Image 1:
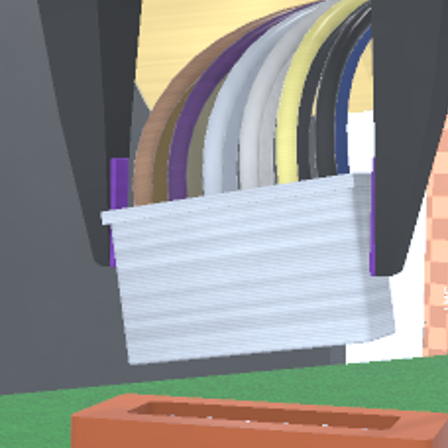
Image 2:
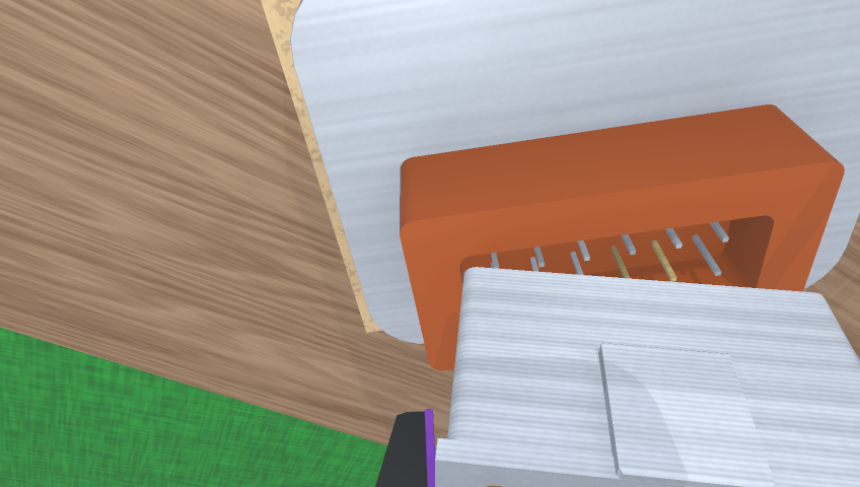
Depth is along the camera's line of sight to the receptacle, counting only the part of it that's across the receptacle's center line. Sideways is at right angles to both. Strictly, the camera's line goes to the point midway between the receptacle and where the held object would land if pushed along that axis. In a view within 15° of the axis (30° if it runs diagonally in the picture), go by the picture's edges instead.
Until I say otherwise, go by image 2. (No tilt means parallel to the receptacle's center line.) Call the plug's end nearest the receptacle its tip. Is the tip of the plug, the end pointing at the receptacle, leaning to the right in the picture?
Yes

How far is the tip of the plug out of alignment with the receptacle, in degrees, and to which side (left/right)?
8 degrees, right

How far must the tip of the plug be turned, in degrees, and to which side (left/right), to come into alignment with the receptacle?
8 degrees, left

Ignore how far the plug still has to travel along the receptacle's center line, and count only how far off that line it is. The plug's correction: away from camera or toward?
Away from the camera.

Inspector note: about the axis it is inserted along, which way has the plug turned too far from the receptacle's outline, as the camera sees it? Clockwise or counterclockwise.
clockwise

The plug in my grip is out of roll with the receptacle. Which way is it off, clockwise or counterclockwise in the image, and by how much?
Clockwise, by 8°.

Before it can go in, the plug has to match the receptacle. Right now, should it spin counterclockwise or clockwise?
counterclockwise
